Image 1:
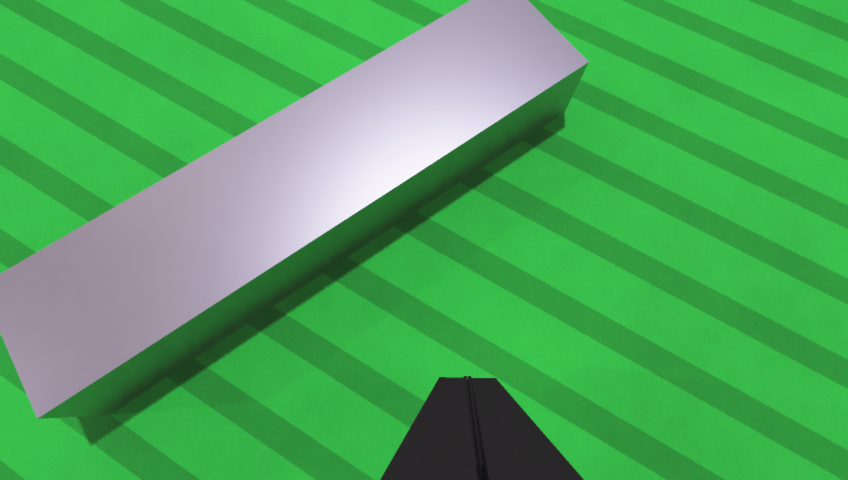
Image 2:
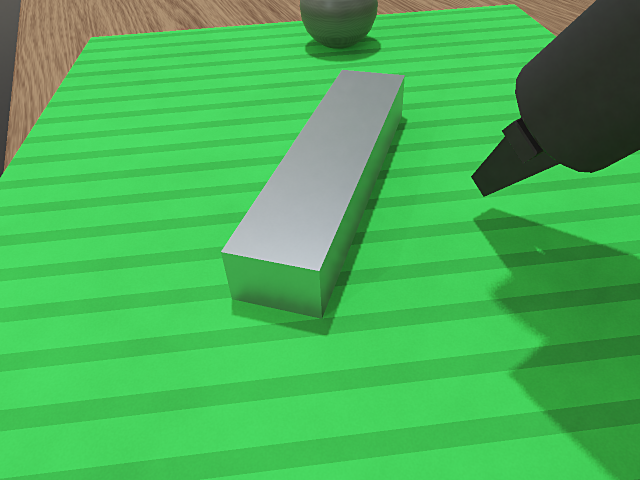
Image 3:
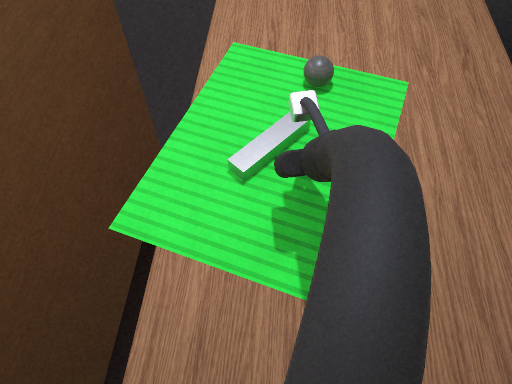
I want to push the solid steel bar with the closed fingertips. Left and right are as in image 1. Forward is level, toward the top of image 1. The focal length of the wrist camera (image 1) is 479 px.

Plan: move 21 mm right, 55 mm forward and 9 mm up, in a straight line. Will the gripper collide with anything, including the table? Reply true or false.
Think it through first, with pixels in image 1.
Path of the gripper's tip: [466, 393] to [542, 175]
Height above the table: 16 mm to 25 mm
Nothing is in the way.
Answer: false
